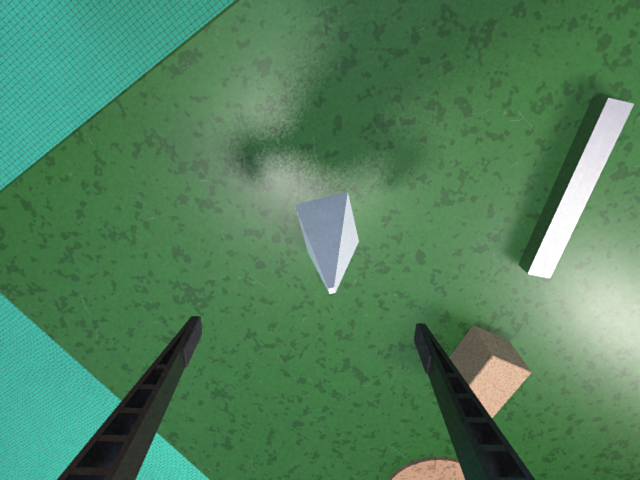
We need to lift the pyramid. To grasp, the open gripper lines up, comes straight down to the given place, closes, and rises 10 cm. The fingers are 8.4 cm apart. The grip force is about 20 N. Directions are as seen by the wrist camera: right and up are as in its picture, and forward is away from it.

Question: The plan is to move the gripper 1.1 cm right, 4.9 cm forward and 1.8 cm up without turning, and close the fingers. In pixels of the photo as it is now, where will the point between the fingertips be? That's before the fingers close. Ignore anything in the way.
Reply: [333, 271]

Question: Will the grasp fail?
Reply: Yes

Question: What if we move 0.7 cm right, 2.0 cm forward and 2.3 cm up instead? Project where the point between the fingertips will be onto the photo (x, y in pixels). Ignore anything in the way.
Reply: [326, 265]

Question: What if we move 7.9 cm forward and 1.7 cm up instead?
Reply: [312, 269]

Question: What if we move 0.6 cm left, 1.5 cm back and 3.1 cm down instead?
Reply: [290, 425]

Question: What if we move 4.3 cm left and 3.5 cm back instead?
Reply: [165, 354]

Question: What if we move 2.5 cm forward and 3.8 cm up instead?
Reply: [310, 233]

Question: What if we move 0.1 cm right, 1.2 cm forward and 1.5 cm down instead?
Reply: [310, 357]

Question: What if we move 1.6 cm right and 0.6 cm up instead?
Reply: [350, 312]

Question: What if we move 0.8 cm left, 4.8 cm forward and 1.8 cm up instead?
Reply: [296, 272]
